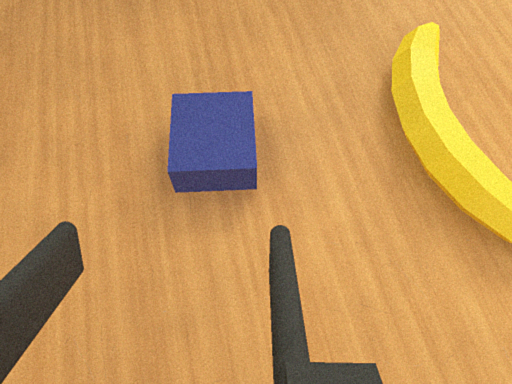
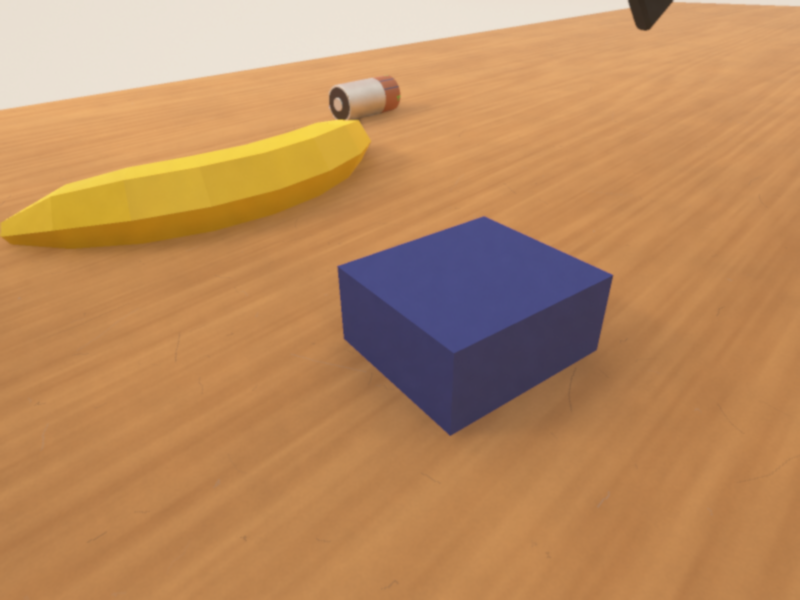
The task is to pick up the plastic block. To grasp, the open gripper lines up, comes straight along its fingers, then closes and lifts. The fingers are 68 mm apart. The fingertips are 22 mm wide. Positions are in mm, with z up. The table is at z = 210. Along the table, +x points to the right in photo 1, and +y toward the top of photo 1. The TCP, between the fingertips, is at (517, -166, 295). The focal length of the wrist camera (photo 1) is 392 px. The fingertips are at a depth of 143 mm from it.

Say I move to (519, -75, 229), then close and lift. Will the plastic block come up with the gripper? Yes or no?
Yes

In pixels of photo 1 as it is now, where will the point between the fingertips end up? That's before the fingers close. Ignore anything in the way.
(209, 145)

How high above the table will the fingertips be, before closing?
19 mm
